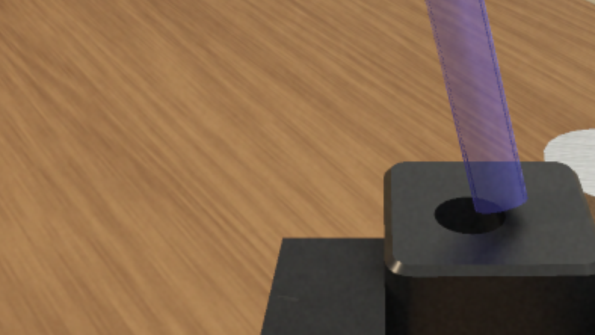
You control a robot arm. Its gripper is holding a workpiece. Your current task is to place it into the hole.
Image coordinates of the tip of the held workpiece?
(501, 203)
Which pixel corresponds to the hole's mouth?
(469, 215)
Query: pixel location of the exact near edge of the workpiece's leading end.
(499, 211)
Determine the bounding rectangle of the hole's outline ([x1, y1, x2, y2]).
[434, 197, 505, 234]
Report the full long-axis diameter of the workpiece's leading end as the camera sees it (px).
53 px
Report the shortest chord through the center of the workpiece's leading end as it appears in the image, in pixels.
15 px
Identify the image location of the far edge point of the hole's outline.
(471, 197)
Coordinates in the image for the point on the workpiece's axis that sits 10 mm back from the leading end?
(481, 115)
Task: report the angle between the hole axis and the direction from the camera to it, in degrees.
59°
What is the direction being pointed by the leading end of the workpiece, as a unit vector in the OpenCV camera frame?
[0.24, 0.92, 0.31]
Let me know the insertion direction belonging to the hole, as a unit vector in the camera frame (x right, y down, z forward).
[-0.02, 0.83, 0.55]
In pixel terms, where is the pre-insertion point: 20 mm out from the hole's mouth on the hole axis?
(479, 40)
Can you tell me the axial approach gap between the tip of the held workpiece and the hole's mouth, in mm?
1.2 mm
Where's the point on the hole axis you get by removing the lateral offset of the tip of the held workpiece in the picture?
(470, 205)
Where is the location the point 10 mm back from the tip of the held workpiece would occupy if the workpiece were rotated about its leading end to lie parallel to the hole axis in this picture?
(507, 120)
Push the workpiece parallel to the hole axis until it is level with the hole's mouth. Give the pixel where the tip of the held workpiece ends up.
(500, 213)
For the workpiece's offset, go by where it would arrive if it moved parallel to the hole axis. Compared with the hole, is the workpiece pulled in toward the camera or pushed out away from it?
Pushed out
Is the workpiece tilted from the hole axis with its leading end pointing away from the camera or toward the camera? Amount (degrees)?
Toward, 14°
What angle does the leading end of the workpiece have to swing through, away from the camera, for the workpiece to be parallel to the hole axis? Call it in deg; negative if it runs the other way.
14
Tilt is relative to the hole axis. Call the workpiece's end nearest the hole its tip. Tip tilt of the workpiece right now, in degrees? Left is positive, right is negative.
-16°
